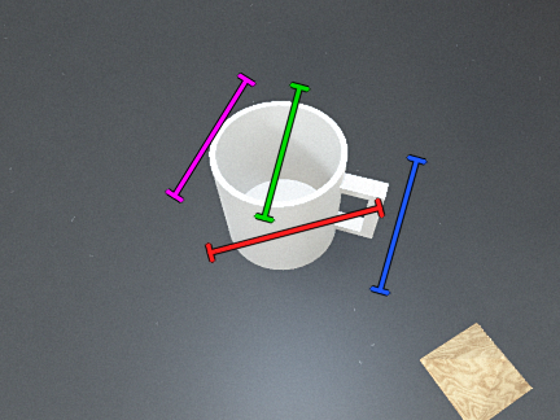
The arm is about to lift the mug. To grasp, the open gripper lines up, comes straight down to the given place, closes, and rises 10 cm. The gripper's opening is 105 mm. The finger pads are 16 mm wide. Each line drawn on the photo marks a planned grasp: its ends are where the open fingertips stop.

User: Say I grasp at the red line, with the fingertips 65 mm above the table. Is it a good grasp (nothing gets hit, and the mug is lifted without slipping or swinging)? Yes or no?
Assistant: No
